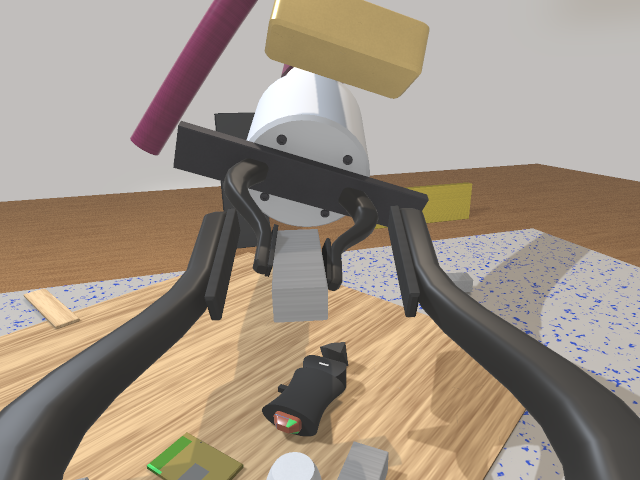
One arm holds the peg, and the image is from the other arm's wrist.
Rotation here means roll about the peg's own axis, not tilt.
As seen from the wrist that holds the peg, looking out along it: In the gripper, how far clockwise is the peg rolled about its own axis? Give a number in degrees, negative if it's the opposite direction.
18
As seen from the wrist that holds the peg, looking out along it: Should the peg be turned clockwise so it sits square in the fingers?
No
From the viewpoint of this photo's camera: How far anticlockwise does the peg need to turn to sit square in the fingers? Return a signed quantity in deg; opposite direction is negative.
-18
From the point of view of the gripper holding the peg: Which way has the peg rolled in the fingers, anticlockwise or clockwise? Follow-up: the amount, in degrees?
18 degrees clockwise
